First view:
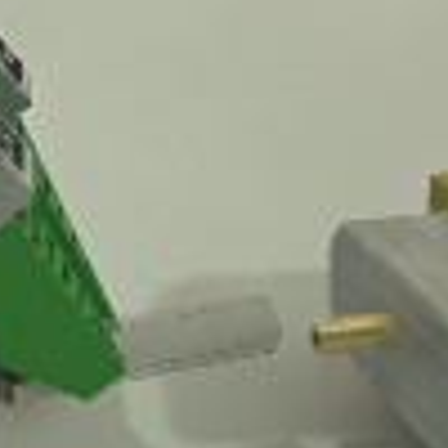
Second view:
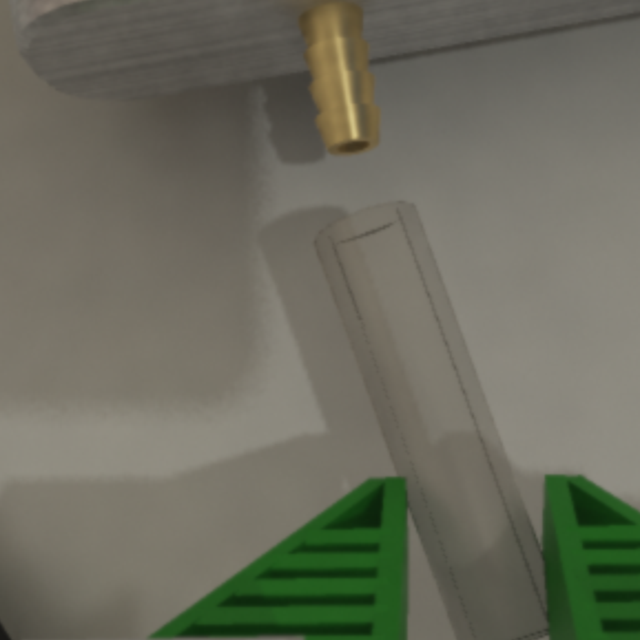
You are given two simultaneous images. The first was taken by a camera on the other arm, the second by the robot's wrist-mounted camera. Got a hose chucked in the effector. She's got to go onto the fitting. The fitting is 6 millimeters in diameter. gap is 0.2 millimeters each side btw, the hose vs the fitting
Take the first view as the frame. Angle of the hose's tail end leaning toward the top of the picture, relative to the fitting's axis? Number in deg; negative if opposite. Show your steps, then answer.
Leading end at (265,321)
20 mm back along its center line: (144,345)
If it were straight, that would be at (137,337)
The difference has a component of 8.5 px toward the bottom of the picture
At about 6.79 px/mm, that's 8.5 / 6.79 = 1.3 mm
Its tail end leans asin(1.3 / 20) = 4° that way, so its leading end points toward the top of the picture
So: -4
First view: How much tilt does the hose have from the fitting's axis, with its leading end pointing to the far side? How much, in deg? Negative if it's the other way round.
+9
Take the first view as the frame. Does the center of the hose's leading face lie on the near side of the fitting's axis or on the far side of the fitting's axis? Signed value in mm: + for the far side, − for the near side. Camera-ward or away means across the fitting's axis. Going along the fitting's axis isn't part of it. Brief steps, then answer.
The first view: leading end at (265,321), fitting at (315,338)
The second view: leading end at (363,223), fitting at (353,146)
Let g be the gap along the axis, d the offset away from the first view's camera, and s the offset downward in the first view
s ≈ -3.5 mm
In the first view it looks 7.1 mm out along the axis: 0.95 g + 0.31 d = 7.1
In the second view it looks -0.3 mm across the axis (right is positive): -0.9 d + 0.44 s = -0.3
Solving: g = 7.9 mm, d = -1.4 mm
So: -1.4
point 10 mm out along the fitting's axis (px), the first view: (253,346)
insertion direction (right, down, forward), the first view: [0.94, -0.09, 0.31]
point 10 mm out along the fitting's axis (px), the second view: (372,255)
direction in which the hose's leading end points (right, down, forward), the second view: [-0.34, -0.94, 0.04]
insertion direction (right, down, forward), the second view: [-0.18, -0.98, 0.03]
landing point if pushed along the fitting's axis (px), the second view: (348,134)
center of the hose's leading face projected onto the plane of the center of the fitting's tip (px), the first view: (315,315)
